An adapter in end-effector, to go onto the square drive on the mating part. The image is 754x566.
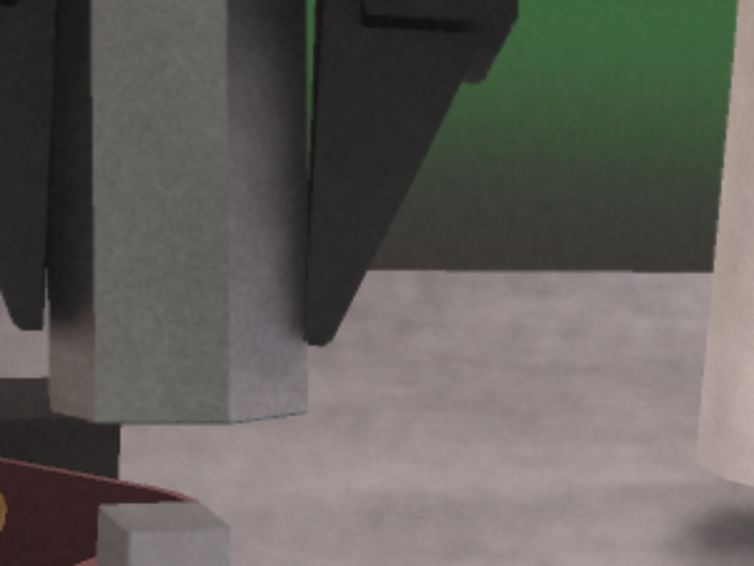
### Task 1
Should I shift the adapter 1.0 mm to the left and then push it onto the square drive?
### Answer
Not yet. Tilt the adapter's rear end 3° to the right and 7° toward the viewer, pivoting on its leading end. Roll it 4° clockwise, as seen from its rear end. Then make that move, and slide it straight on.
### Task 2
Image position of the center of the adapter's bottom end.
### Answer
(178, 412)
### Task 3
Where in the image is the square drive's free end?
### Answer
(164, 516)
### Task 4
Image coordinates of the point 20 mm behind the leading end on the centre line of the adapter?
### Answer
(177, 238)
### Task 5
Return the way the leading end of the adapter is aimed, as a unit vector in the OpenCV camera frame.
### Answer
[0.00, 0.99, 0.12]
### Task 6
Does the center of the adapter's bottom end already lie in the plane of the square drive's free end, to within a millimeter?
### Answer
no
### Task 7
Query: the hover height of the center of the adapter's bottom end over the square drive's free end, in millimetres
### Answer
12.5
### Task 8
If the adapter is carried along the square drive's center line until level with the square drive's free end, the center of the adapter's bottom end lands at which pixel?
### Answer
(173, 517)
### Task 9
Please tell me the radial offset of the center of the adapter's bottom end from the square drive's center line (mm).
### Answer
1.0
